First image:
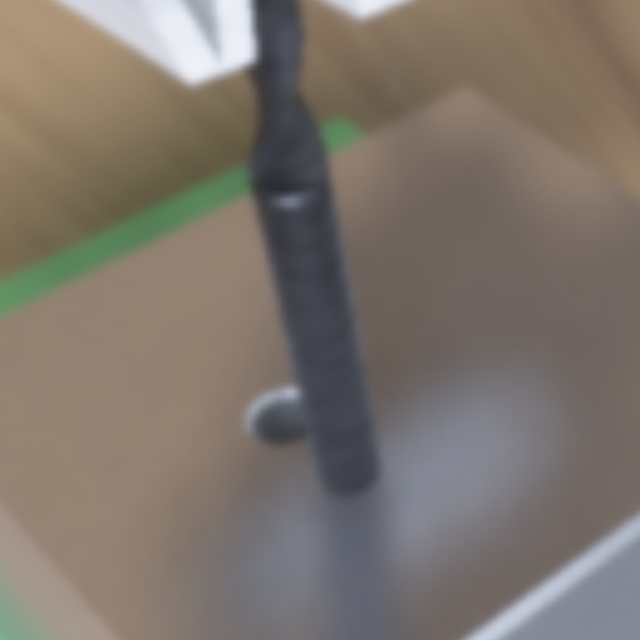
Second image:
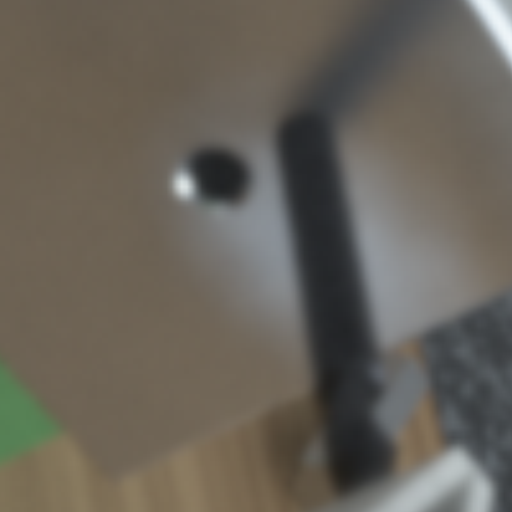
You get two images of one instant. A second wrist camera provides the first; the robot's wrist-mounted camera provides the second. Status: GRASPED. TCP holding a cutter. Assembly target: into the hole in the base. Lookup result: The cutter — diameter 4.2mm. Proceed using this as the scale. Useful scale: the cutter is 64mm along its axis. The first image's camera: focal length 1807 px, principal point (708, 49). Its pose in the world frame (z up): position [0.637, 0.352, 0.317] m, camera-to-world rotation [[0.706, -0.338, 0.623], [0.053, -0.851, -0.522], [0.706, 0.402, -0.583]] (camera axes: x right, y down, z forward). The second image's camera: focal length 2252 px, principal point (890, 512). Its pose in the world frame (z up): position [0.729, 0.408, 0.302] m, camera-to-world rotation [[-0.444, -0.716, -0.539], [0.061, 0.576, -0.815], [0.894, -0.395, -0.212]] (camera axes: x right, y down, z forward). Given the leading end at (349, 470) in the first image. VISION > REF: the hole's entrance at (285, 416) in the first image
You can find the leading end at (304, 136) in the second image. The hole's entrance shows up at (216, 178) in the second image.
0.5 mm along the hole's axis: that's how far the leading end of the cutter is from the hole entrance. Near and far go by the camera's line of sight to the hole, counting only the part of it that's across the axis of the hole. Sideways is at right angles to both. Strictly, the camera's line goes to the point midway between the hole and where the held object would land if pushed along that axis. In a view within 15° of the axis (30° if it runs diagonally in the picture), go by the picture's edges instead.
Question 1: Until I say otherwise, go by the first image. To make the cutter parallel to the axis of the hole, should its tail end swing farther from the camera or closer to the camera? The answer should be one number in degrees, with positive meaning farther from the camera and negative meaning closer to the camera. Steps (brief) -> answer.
Leading end at (349, 470)
30 mm back along its center line: (285, 157)
If it were straight, that would be at (300, 76)
The difference has a component of 66.9 px closer to the camera
At about 10.86 px/mm, that's 66.9 / 10.86 = 6.2 mm
Its tail end leans asin(6.2 / 30) = 12° that way, so its leading end points farther from the camera
Final answer: +12
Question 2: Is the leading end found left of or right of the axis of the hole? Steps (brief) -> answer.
Leading end at (349, 470), hole at (285, 416)
Gap along the axis ≈ 0.5 mm
Pushed straight in, it lands at (350, 476)
Its miss has a component of 56.6 px right
Scale that way ≈ 16.02 px/mm
Offset = 56.6 / 16.02 = 3.5 mm
Final answer: right
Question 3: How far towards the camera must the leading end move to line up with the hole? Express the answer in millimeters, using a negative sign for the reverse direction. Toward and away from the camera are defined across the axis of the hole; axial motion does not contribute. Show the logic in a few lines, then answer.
The first image: leading end at (349, 470), hole at (285, 416)
The second image: leading end at (304, 136), hole at (216, 178)
Let g be the gap along the axis, d the offset away from the first image's camera, and s the offset to the right in the first image
s ≈ 3.5 mm
In the first image it looks -4.0 mm out along the axis: 0.72 g + 0.69 d - 0.01 s = -4.0
In the second image it looks 4.5 mm across the axis (right is positive): -0.93 d - 0.37 s = 4.5
Solving: g = 0.5 mm, d = -6.2 mm
Final answer: -6.2
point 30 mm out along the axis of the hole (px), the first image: (228, 31)
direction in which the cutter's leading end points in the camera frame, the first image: [-0.03, 0.70, 0.71]
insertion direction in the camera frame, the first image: [-0.02, 0.84, 0.55]
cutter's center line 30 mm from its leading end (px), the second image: (353, 403)
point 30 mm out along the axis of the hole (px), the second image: (134, 436)
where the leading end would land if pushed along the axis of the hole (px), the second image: (305, 132)
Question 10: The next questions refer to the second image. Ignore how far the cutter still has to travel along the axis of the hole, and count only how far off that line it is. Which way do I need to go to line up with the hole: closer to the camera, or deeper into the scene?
Deeper into the scene.
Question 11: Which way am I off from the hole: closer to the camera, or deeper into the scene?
Closer to the camera.
